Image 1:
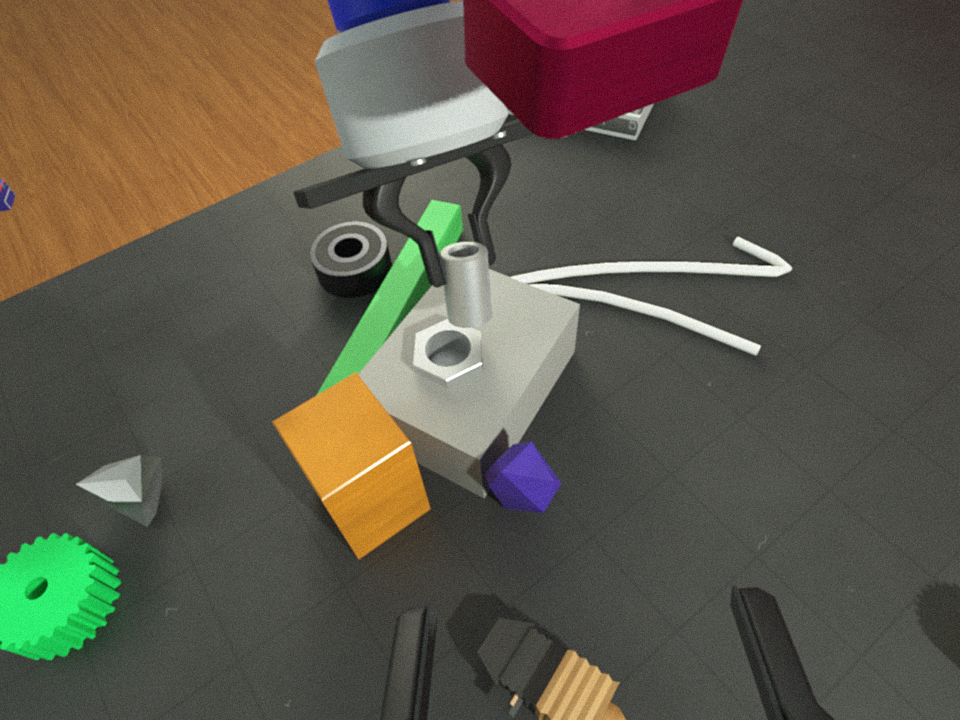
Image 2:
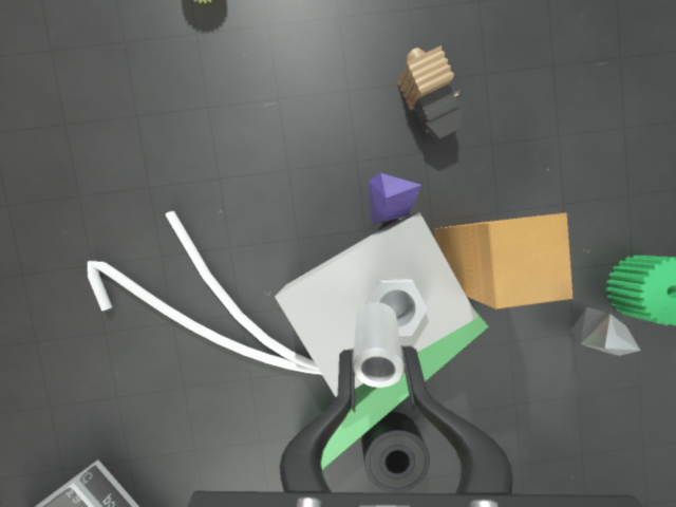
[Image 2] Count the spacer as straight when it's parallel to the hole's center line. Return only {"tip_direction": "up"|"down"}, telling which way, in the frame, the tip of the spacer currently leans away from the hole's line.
{"tip_direction": "up"}
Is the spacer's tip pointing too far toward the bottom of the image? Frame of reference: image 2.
No
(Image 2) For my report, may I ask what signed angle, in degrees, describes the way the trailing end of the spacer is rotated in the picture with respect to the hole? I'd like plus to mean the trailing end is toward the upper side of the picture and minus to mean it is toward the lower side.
-19°
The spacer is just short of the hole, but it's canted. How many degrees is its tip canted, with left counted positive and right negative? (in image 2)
-8°
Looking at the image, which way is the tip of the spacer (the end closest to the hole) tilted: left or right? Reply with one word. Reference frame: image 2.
right
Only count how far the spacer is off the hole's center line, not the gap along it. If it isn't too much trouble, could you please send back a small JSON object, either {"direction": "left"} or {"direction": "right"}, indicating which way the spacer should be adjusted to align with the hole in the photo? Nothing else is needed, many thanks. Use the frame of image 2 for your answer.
{"direction": "right"}
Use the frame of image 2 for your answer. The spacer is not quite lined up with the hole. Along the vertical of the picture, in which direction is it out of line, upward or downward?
Downward
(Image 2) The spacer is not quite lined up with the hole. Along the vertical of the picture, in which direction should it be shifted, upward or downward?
Upward
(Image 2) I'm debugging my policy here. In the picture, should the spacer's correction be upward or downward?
Upward
